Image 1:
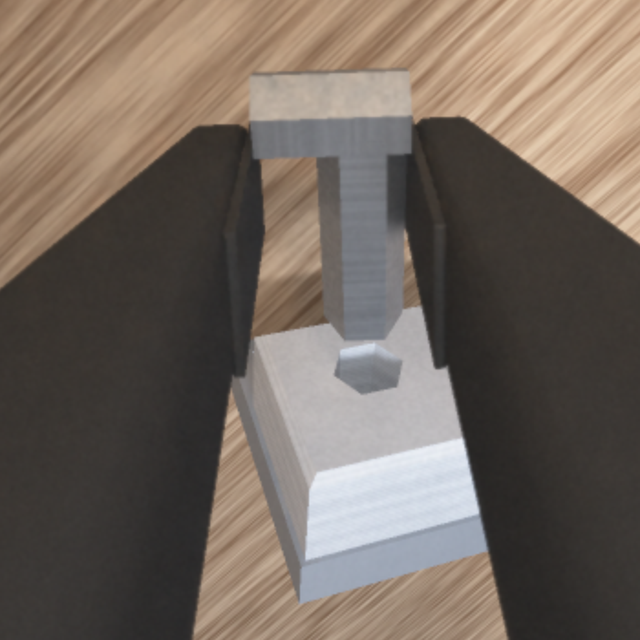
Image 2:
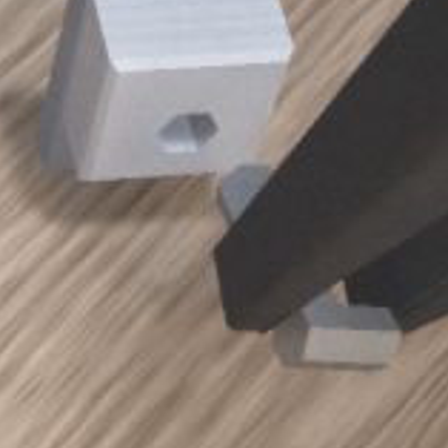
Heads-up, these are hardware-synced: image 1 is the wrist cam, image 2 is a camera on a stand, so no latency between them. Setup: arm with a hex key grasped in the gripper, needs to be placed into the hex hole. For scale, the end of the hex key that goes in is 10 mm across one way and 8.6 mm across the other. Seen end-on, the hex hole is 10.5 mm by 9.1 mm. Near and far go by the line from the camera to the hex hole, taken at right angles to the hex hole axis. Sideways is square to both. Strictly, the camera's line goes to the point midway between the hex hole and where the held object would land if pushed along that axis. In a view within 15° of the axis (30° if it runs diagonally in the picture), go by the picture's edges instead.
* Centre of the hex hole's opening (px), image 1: (368, 367)
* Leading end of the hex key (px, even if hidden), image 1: (363, 317)
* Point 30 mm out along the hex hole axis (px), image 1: (385, 193)
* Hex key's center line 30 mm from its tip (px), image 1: (361, 129)
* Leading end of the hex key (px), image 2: (242, 182)
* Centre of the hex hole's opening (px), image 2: (187, 132)
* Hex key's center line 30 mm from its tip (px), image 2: (312, 324)
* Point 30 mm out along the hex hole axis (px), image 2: (228, 281)
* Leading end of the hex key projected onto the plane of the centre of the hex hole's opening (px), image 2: (220, 105)
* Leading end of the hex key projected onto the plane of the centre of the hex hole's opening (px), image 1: (355, 404)

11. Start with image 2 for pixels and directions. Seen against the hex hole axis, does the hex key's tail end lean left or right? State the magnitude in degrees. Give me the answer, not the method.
Right, 8 deg

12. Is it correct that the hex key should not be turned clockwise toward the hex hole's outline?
Yes

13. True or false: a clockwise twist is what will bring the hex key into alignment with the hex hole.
False

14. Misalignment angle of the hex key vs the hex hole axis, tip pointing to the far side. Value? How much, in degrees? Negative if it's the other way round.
2

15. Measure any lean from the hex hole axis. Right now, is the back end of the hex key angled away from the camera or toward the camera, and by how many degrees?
Toward the camera, 2 degrees

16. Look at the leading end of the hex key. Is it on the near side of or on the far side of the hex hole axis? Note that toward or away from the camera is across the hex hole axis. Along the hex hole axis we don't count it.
Near side

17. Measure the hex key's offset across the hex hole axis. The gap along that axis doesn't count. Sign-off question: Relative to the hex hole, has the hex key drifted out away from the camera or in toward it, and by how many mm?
In toward the camera, 4 mm

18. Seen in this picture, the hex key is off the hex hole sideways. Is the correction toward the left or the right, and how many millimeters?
Toward the left, 6 mm
